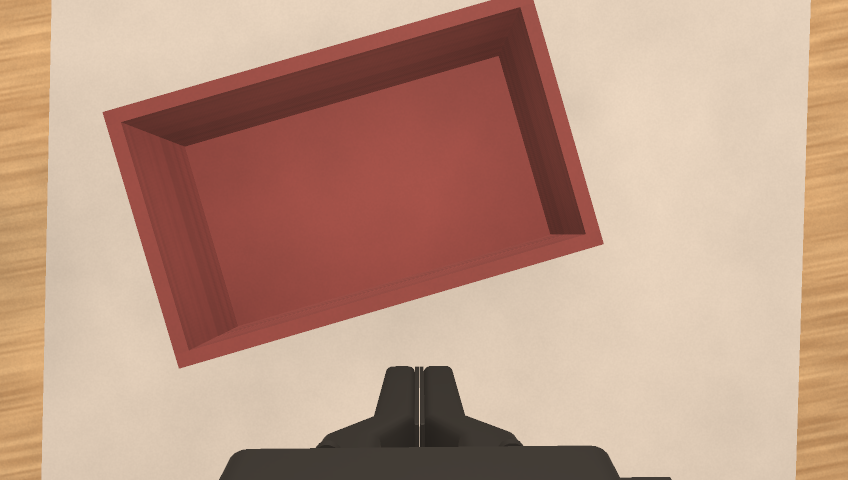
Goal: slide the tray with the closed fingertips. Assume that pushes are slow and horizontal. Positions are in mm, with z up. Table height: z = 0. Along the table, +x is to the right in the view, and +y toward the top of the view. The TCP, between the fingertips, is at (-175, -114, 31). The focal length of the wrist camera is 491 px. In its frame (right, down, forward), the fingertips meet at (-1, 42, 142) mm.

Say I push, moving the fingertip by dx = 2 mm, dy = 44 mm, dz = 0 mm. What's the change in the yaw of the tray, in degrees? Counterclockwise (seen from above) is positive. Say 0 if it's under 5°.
12
